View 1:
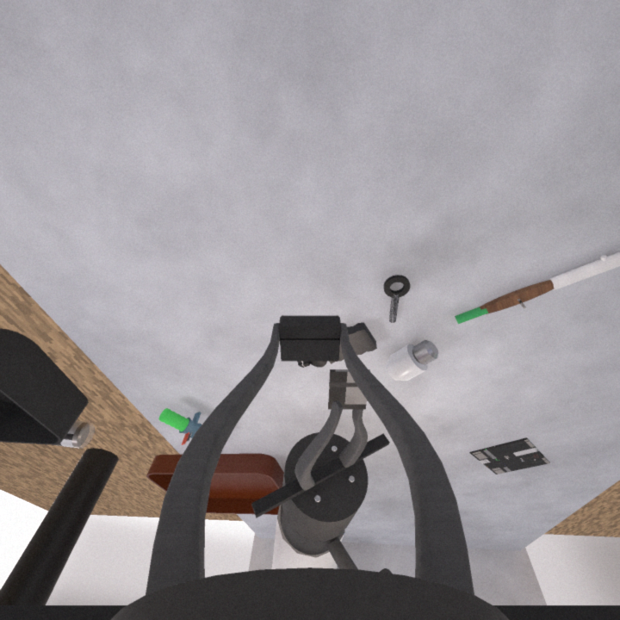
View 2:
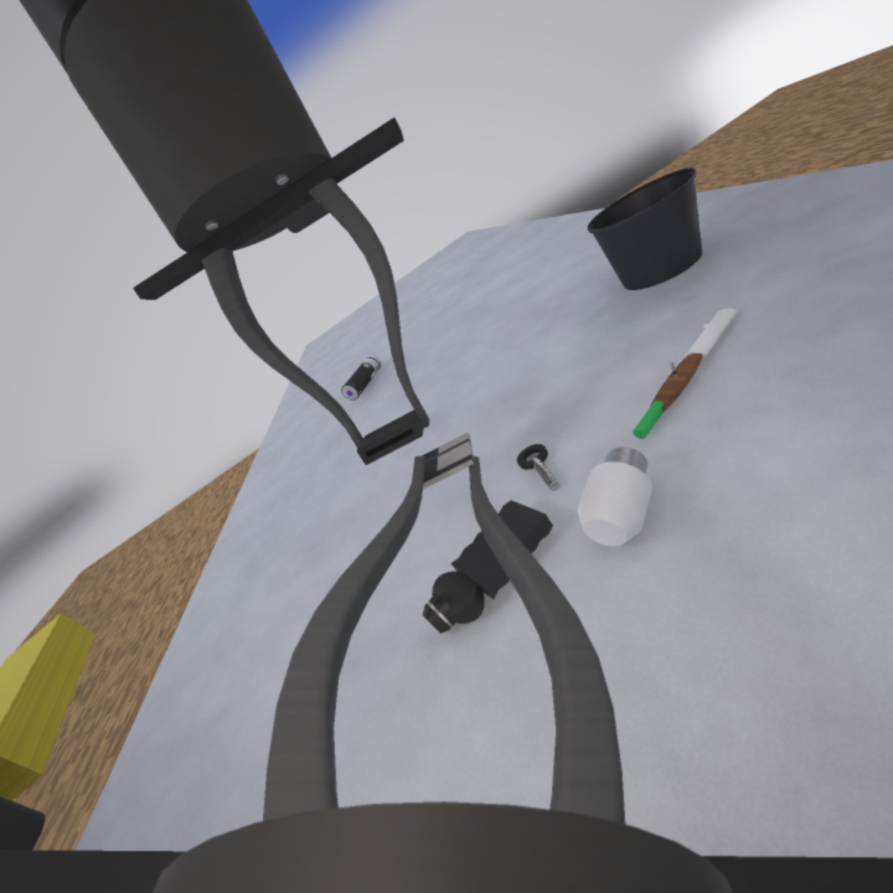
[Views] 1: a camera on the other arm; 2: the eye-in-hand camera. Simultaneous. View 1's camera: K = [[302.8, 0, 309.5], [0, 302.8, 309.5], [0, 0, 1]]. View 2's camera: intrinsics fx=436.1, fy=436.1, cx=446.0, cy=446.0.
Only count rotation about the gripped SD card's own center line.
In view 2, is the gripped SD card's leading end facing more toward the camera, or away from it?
away
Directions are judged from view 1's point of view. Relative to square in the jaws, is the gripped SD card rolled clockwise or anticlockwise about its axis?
clockwise
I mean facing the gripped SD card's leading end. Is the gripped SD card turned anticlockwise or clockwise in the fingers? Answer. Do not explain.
clockwise
